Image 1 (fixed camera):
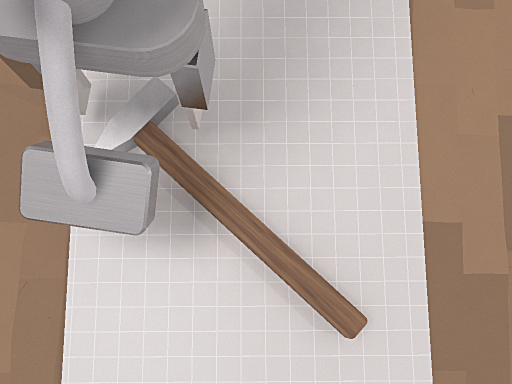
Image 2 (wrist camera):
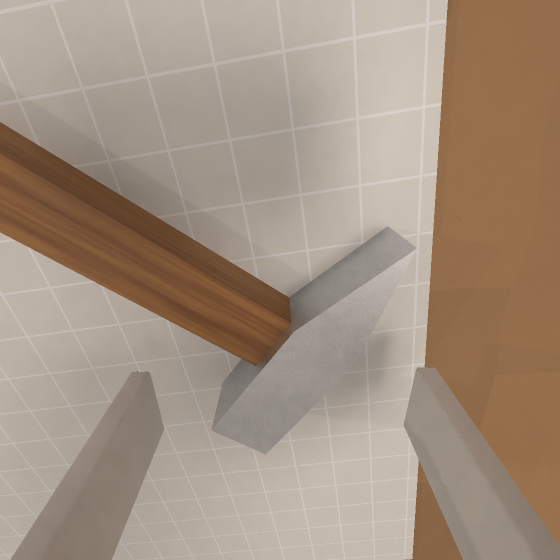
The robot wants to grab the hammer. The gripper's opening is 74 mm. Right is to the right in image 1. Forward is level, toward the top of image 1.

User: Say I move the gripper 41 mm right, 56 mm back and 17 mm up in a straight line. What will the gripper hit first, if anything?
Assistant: Nothing
